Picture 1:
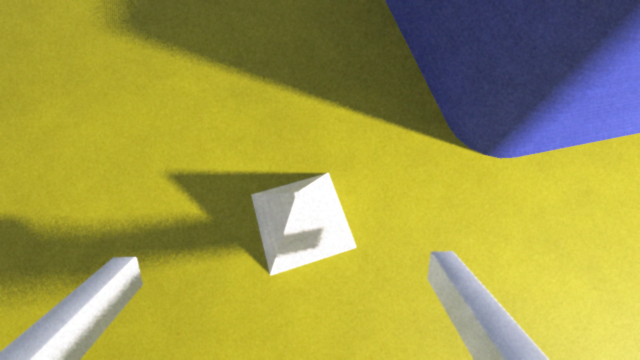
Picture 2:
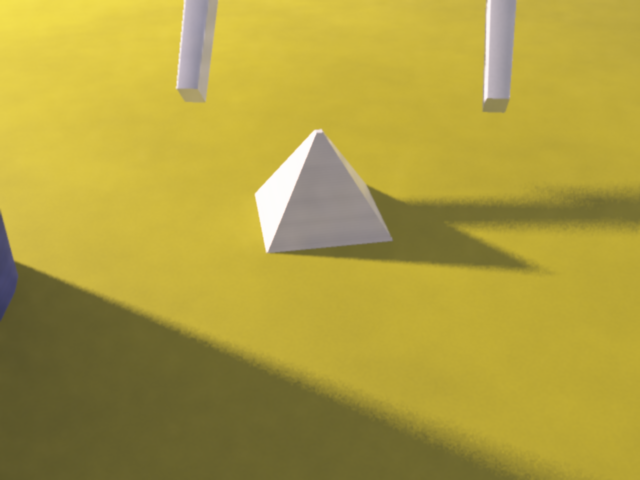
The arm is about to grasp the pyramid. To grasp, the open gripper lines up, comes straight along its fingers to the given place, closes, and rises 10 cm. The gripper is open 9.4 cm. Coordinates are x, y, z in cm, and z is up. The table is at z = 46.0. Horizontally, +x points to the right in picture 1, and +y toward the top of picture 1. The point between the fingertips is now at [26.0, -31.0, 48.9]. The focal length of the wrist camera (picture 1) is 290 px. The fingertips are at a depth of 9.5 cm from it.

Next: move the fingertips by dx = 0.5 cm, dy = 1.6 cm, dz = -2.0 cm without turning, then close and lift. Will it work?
No.

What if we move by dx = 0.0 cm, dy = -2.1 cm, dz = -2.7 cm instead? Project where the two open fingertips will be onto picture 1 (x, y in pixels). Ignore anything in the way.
[165, 341] and [414, 335]

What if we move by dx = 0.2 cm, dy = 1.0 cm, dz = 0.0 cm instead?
[155, 241] and [431, 236]

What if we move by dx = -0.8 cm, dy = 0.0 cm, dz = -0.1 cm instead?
[115, 271] and [403, 266]

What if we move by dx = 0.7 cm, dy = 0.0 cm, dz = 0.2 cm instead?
[159, 270] and [454, 264]

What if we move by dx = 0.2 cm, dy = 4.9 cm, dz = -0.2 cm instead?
[179, 145] and [410, 142]

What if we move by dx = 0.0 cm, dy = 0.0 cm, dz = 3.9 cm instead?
[35, 242] and [493, 234]
